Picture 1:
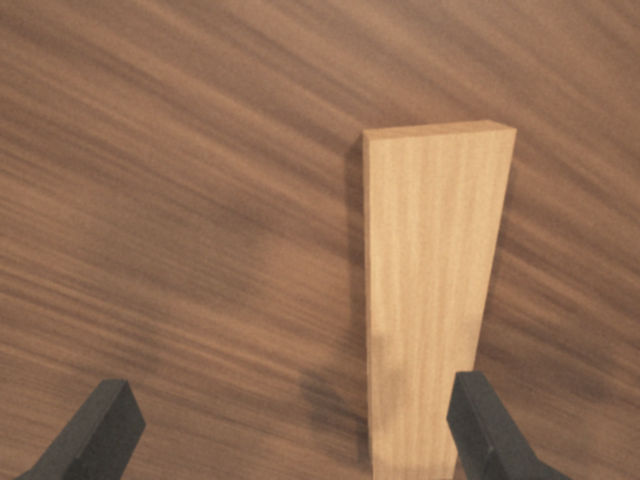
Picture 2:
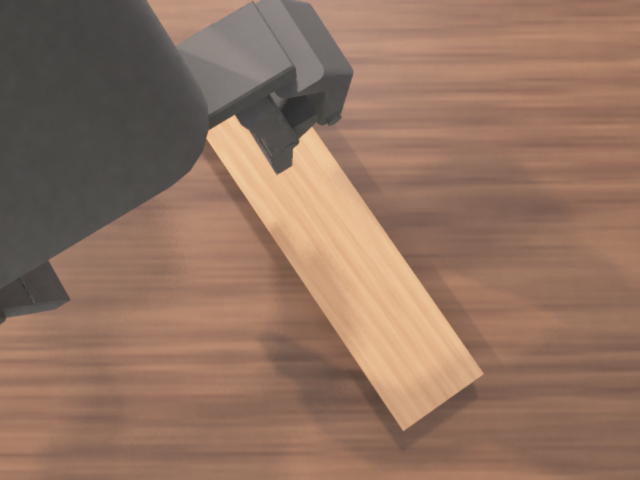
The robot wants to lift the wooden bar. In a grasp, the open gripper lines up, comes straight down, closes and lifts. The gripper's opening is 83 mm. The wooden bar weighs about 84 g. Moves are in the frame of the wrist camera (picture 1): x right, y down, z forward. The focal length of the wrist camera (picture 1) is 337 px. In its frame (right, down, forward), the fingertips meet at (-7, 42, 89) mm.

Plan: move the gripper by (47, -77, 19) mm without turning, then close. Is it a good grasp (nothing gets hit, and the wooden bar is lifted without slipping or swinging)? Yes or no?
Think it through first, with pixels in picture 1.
Open fingertips: (315, 136) and (575, 127)
Their height above the table: 8 mm
Way in: clear.
The fingers overlap it by 11 mm from their tips.
Width at the pads: 42 mm
Once gripped, the pads press on it head-on.
Weight: about 84 g
Center of mass: (417, 342), 87 mm horizontally from the middle of where it's gripped
The pads can hold that.
Answer: Yes

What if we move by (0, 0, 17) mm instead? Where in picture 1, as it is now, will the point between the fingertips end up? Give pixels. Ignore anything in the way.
(296, 374)

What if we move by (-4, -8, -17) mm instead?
(268, 402)
